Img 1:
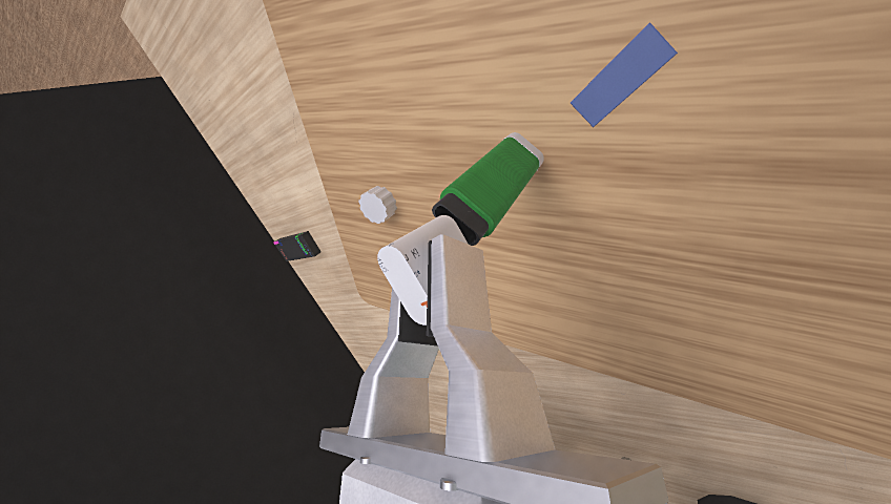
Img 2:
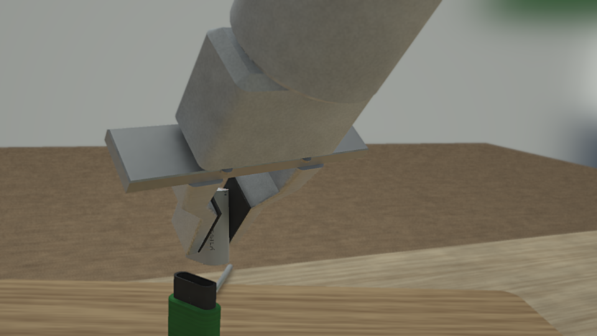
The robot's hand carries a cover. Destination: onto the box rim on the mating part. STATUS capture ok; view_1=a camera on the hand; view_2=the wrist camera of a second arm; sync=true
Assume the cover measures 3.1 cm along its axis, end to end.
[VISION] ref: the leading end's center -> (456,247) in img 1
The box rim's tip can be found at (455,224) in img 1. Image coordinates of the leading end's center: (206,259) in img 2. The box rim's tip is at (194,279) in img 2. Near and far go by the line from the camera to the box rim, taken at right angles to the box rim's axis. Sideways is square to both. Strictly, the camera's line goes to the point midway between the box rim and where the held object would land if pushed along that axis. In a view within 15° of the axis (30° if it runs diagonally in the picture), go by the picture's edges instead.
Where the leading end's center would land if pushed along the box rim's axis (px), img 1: (467,234)
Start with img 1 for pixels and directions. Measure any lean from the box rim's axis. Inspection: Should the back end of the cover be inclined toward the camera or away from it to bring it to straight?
The back end should be inclined 5° away from the camera.
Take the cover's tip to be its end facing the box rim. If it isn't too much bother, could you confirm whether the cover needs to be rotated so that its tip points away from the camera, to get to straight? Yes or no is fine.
No
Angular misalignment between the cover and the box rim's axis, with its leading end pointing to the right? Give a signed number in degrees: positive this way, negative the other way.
8
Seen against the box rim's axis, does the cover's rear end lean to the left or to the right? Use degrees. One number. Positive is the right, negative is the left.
-8
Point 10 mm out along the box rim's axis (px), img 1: (443,237)
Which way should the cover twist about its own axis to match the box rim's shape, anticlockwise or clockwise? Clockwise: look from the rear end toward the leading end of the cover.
Anticlockwise
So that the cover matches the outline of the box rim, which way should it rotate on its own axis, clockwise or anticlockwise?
Anticlockwise
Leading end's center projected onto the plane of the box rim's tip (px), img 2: (206,282)
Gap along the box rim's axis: 10.4 mm
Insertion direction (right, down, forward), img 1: [0.45, -0.52, 0.73]
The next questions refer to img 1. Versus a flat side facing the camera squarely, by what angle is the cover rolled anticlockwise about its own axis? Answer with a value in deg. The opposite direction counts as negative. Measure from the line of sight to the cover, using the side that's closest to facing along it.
-10
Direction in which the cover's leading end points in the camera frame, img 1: [0.50, -0.38, 0.78]
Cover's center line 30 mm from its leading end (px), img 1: (407,285)
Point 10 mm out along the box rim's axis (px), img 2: (195,257)
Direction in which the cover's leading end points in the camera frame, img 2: [0.00, 1.00, 0.05]
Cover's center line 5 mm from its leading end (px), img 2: (206,248)
